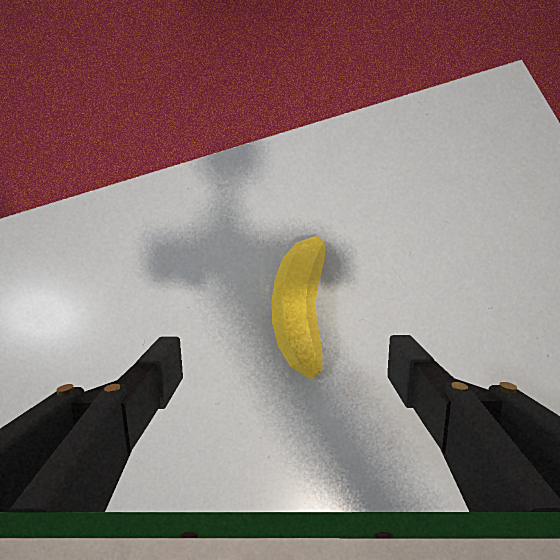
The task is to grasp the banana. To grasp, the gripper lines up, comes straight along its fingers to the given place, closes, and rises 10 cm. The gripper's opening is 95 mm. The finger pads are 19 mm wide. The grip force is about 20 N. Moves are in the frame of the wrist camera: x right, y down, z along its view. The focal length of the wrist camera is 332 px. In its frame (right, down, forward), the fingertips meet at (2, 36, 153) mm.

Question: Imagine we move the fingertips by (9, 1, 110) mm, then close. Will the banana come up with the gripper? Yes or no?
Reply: Yes

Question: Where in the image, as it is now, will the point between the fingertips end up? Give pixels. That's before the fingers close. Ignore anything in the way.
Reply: (293, 326)

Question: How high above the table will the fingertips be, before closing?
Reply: 10 mm

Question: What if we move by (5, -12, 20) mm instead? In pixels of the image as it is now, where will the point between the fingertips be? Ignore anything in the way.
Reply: (292, 325)

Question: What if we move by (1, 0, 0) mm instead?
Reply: (286, 357)

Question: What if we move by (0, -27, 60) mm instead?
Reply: (283, 294)

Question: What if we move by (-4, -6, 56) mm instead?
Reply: (277, 327)
